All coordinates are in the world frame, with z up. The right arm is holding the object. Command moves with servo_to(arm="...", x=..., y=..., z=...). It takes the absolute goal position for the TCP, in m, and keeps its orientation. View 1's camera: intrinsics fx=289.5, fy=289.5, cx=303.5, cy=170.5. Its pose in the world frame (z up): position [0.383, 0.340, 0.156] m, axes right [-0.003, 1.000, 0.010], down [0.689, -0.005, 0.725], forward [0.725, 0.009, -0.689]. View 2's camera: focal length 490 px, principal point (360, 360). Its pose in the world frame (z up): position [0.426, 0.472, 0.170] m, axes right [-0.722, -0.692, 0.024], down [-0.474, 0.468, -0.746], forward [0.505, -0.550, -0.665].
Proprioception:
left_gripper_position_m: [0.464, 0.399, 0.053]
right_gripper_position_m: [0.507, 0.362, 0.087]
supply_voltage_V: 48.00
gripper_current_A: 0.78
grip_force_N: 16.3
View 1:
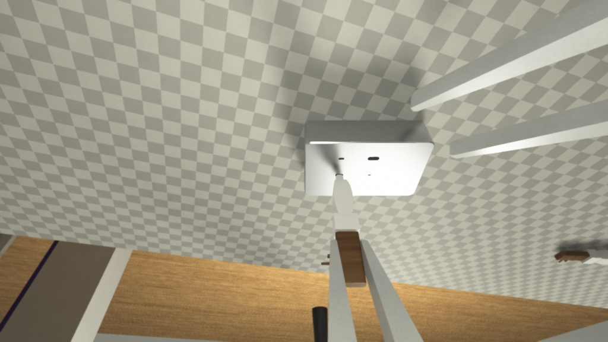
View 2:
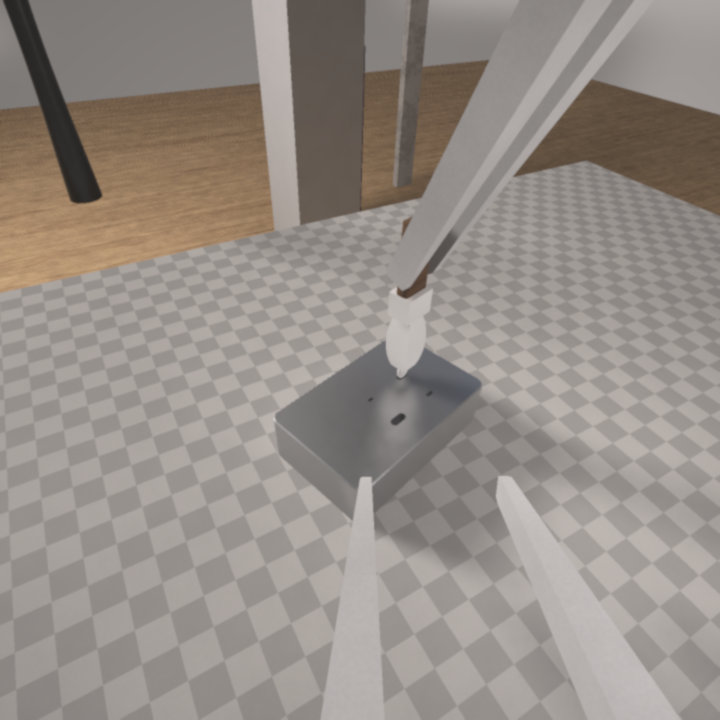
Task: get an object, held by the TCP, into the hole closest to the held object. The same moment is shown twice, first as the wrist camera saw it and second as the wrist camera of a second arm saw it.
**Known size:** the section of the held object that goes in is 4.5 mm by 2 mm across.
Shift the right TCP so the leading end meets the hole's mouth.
servo_to(arm="right", x=0.507, y=0.362, z=0.087)
